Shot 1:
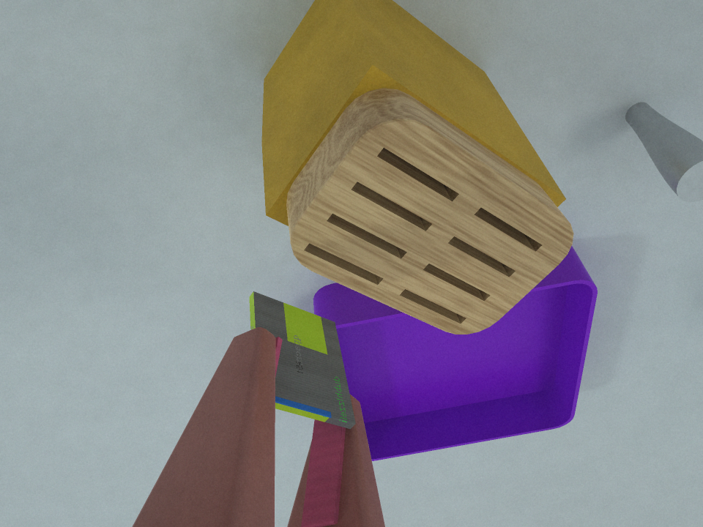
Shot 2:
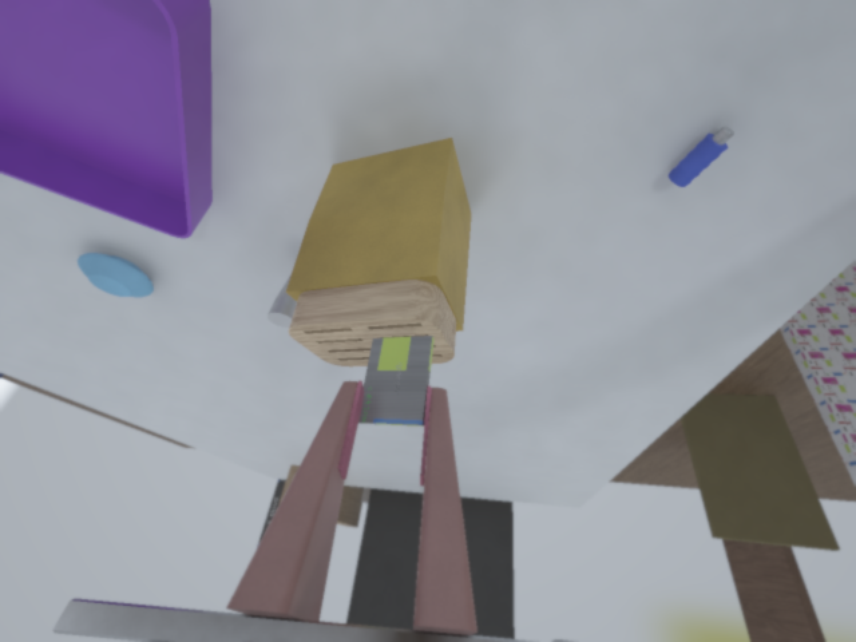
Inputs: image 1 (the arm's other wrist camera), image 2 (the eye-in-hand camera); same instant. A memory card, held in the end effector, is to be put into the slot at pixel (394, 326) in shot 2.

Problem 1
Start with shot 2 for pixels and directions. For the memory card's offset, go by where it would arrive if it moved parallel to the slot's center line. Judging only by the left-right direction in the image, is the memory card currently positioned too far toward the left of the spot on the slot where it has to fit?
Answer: No

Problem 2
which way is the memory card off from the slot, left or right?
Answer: right

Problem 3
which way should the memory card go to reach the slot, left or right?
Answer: left

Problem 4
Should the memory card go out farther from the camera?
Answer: Yes

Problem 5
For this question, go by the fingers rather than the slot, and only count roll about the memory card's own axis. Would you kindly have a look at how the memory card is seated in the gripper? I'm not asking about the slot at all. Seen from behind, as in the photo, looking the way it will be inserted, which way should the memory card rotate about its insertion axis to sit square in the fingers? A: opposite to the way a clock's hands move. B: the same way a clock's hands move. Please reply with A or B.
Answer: B
